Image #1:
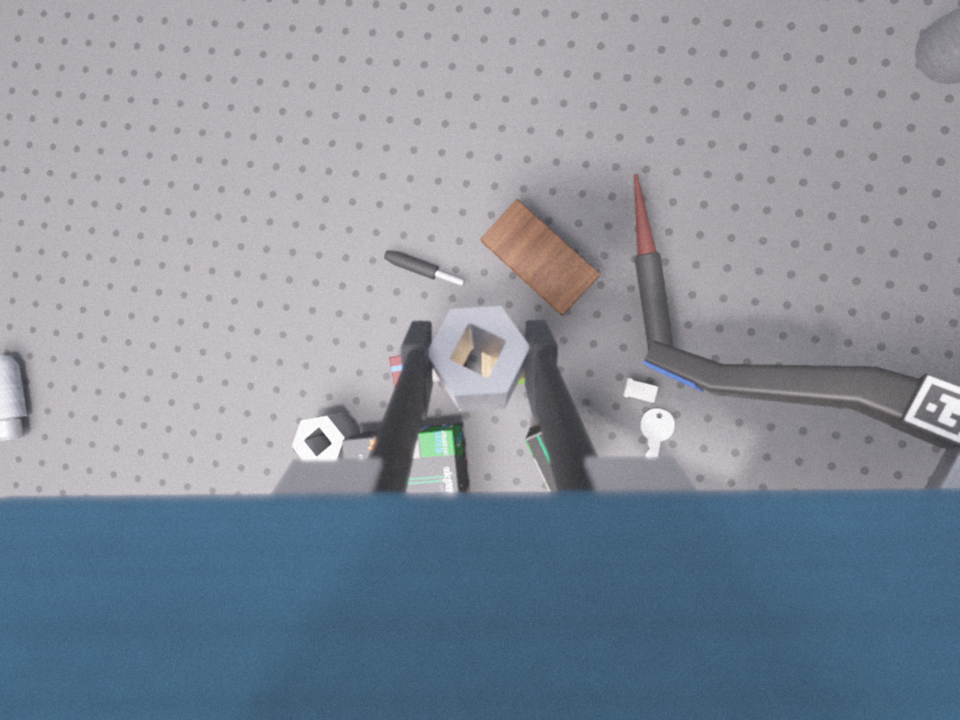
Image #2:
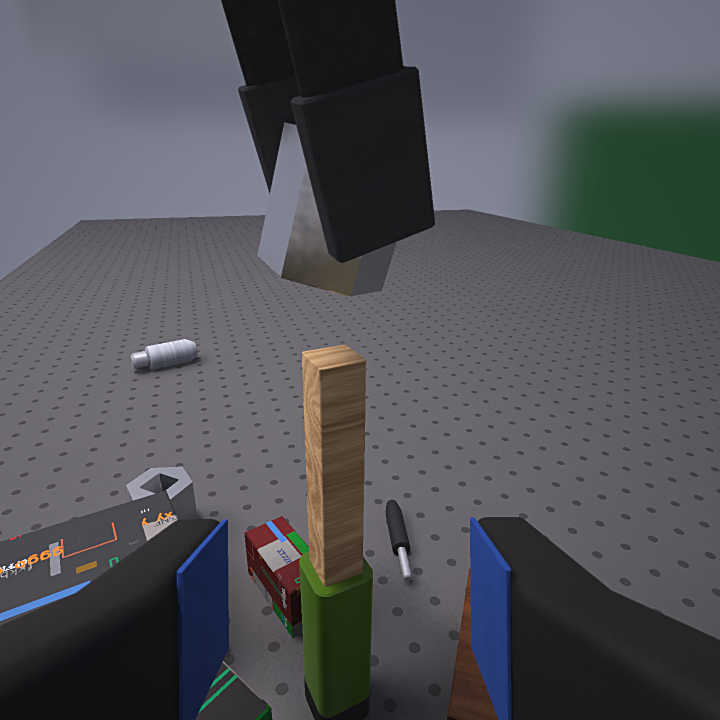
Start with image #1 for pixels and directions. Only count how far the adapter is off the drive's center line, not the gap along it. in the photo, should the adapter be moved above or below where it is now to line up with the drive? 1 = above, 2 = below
1
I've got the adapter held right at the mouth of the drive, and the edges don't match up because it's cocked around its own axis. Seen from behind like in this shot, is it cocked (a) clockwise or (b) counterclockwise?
a
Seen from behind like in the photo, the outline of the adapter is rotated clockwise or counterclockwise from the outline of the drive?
clockwise
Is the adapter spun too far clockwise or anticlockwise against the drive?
clockwise
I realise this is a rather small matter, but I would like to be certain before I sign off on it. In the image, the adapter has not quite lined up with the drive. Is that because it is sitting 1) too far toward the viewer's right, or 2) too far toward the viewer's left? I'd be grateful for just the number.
2
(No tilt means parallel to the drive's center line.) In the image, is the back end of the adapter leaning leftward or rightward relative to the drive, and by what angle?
Rightward, 6°
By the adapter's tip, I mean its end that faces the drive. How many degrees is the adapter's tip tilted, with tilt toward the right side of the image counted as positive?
-6°
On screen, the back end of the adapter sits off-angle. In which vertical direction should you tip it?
Down
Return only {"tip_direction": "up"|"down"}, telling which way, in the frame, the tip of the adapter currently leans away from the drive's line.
{"tip_direction": "down"}
